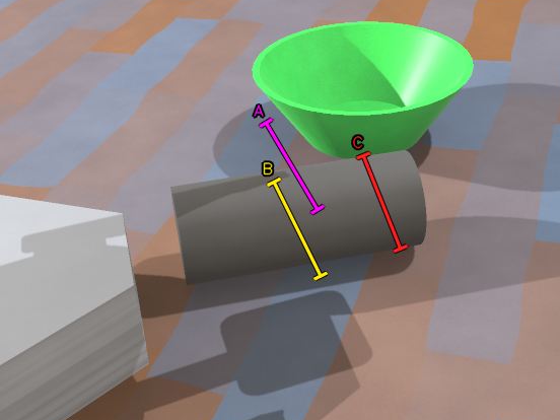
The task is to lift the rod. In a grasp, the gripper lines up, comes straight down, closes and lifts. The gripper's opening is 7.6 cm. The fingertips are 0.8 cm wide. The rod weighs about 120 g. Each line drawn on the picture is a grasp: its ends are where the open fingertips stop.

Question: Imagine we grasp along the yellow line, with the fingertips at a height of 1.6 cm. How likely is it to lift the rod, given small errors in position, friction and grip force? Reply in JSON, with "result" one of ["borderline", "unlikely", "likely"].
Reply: {"result": "likely"}
